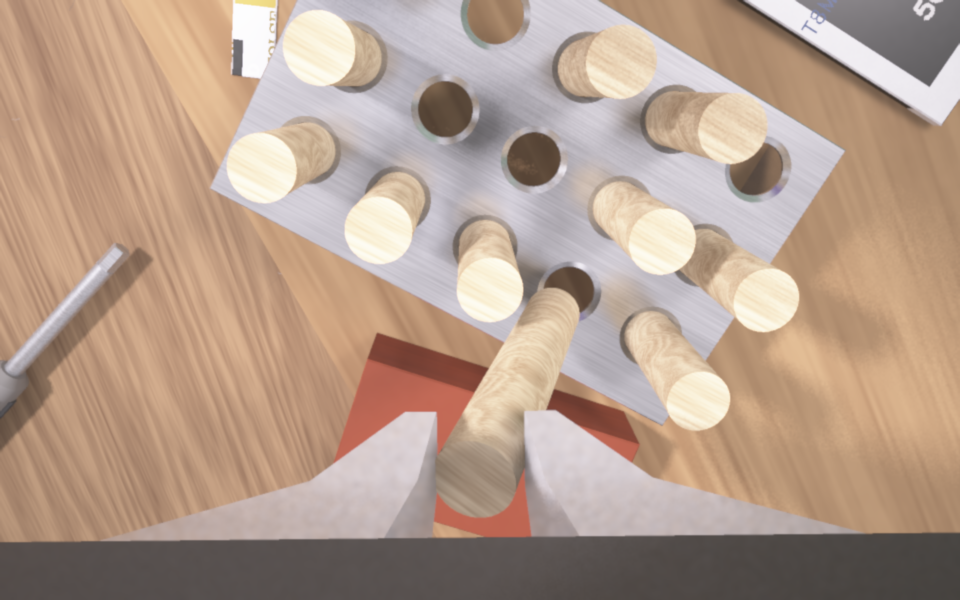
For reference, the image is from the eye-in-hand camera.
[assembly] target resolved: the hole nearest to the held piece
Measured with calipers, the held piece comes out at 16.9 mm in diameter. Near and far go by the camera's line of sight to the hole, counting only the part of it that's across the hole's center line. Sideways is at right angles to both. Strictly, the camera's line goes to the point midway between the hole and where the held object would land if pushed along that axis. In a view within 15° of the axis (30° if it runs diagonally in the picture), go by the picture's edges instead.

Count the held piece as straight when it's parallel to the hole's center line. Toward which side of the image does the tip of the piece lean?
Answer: Right
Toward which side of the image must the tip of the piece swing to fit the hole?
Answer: Left
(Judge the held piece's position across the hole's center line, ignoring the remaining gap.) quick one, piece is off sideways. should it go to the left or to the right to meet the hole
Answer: to the right
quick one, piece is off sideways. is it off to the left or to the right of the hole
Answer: to the left
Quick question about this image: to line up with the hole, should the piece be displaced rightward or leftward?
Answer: It should be displaced rightward.
